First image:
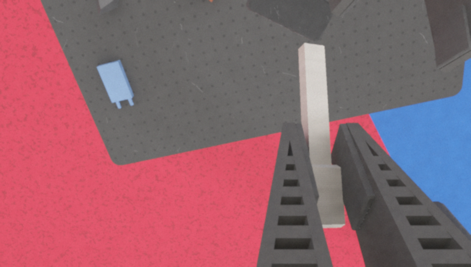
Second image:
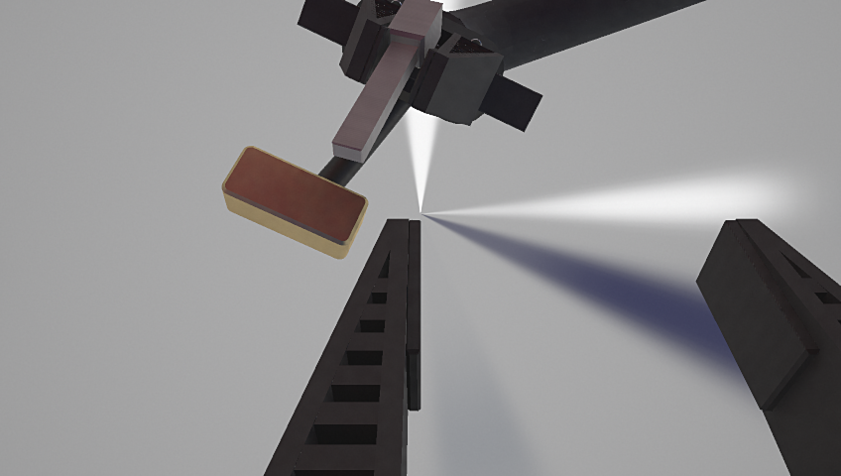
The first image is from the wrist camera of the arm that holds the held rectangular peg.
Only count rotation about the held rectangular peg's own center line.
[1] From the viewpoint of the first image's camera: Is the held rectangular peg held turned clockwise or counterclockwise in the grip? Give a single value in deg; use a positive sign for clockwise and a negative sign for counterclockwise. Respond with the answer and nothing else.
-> 15
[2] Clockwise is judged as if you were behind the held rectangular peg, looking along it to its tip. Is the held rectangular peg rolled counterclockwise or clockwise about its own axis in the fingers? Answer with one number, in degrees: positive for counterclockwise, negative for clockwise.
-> -15
